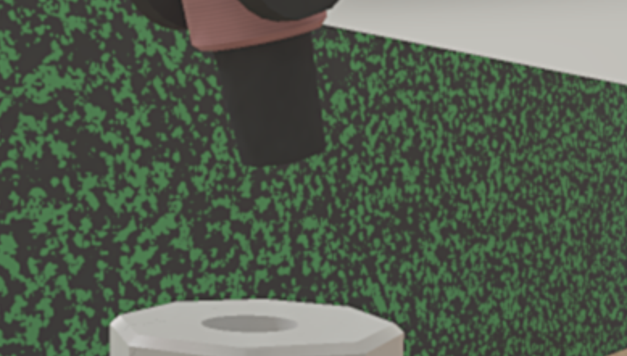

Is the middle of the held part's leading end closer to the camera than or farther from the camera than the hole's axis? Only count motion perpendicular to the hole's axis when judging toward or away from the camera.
farther
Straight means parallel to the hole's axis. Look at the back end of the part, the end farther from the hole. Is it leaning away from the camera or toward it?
Toward it
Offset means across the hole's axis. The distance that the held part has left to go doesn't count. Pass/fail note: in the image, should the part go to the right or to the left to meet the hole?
To the left
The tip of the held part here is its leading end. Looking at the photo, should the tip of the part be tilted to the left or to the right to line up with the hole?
To the left.
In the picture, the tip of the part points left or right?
right
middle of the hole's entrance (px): [250, 323]
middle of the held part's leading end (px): [283, 153]
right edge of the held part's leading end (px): [326, 145]
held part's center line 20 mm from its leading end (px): [258, 25]
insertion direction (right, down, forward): [-0.01, 1.00, 0.04]
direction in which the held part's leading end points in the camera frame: [0.20, 0.94, 0.29]
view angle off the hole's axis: 80°
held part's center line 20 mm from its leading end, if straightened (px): [285, 24]
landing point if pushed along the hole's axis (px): [280, 319]
